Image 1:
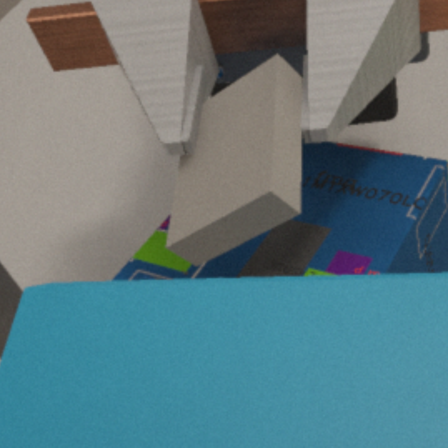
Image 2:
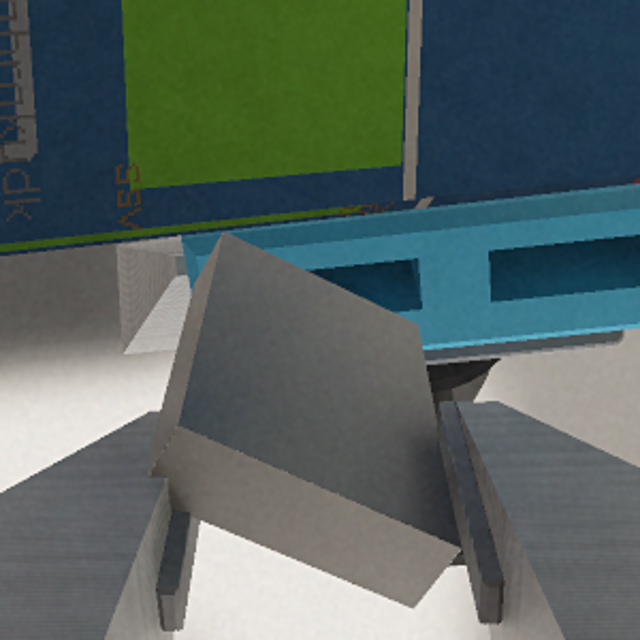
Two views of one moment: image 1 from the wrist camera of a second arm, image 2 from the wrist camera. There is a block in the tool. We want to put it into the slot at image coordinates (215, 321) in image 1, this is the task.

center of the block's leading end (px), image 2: (307, 304)
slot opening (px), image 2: (332, 293)
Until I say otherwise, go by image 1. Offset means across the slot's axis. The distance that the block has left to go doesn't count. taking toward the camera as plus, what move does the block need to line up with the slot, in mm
+14.7 mm
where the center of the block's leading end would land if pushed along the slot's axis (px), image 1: (215, 365)
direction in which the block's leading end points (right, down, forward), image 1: [0.02, 0.80, -0.60]
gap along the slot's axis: 29.9 mm
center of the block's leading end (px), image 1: (231, 231)
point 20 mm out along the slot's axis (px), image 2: (336, 356)
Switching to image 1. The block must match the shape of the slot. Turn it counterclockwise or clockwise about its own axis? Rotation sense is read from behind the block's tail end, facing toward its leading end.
counterclockwise
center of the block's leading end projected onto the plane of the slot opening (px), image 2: (306, 216)
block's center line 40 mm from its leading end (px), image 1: (243, 96)
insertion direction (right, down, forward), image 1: [0.00, 0.79, -0.62]
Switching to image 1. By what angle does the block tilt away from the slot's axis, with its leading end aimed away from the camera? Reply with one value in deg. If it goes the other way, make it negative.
1
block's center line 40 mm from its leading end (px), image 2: (301, 521)
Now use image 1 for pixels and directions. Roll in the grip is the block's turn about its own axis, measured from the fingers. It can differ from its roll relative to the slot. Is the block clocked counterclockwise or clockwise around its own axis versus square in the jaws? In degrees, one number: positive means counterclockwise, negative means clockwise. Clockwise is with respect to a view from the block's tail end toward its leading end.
-30
